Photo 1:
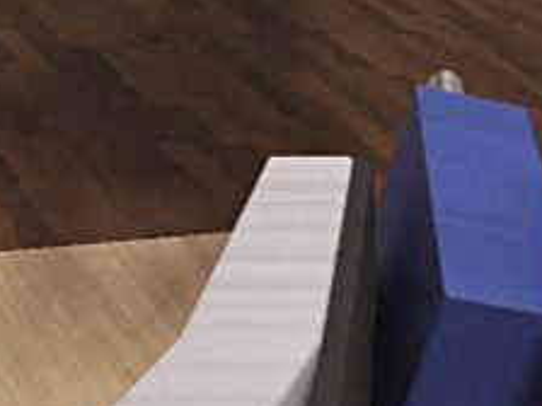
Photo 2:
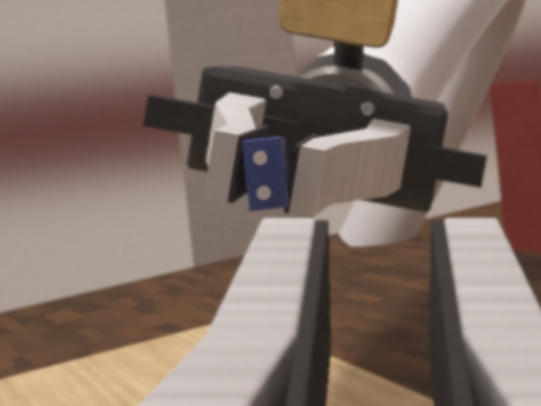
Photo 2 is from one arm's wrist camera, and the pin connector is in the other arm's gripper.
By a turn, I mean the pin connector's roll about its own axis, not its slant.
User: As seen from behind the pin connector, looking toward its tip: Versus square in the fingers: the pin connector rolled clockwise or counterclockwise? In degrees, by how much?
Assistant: clockwise, 16°
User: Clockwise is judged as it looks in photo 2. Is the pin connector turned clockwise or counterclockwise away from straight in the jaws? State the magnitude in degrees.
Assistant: counterclockwise, 16°
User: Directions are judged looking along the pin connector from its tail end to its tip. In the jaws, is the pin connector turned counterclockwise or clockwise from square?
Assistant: clockwise
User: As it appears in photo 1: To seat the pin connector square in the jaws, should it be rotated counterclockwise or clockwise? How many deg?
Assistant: counterclockwise, 16°
